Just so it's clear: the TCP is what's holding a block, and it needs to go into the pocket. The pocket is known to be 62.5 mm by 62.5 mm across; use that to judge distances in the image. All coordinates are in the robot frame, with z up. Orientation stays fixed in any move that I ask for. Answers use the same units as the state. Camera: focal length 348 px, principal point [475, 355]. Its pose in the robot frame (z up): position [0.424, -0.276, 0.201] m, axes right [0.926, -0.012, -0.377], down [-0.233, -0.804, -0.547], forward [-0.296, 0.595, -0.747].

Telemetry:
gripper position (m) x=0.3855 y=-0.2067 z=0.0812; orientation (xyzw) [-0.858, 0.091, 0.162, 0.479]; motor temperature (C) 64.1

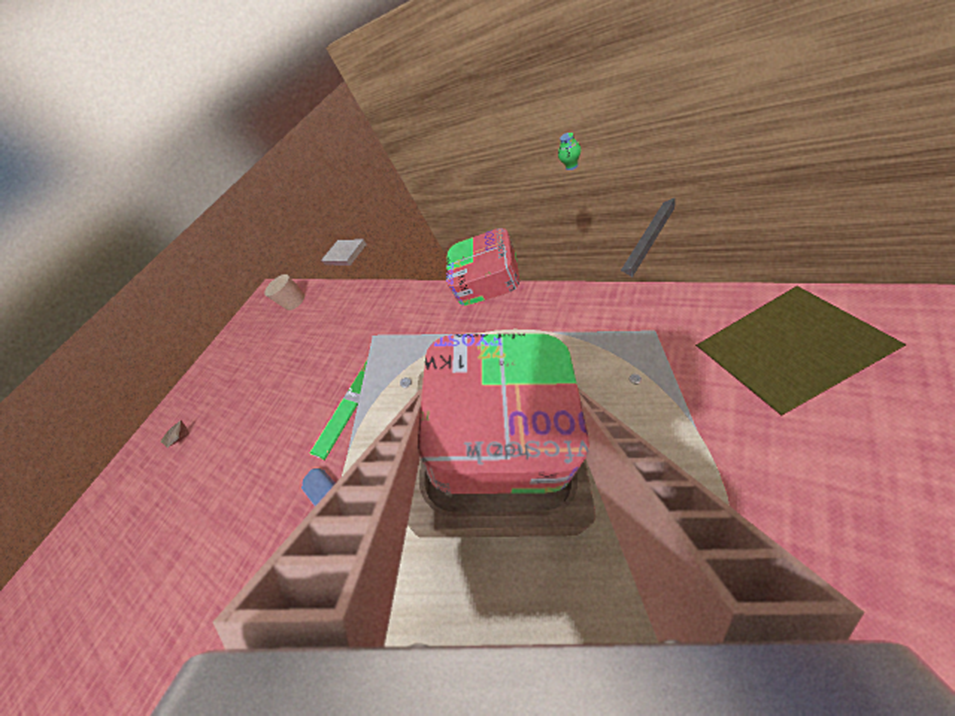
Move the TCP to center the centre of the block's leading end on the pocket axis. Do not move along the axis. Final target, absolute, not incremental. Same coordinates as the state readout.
x=0.3852 y=-0.2079 z=0.0813

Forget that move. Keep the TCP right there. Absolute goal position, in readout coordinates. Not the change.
x=0.3855 y=-0.2067 z=0.0812
